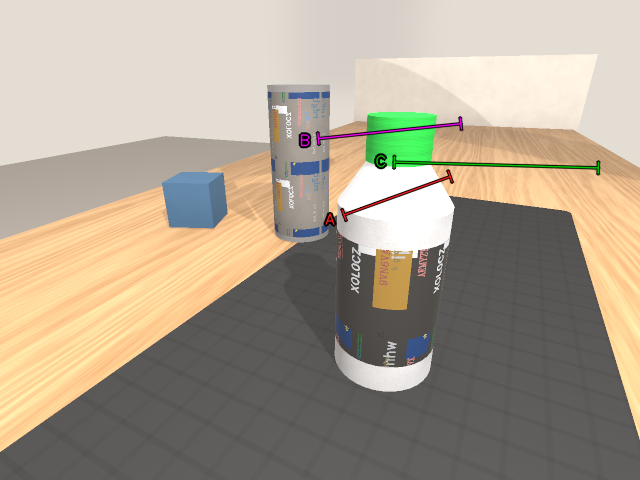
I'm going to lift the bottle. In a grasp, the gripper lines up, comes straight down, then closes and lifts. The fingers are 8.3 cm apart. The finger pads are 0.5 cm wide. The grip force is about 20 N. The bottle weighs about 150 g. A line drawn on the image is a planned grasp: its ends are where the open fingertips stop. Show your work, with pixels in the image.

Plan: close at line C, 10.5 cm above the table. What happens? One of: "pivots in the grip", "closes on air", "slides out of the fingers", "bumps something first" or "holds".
Open fingertips: [394, 162] and [598, 167]
Way in: a finger hits the bottle at [389, 114].
Answer: bumps something first
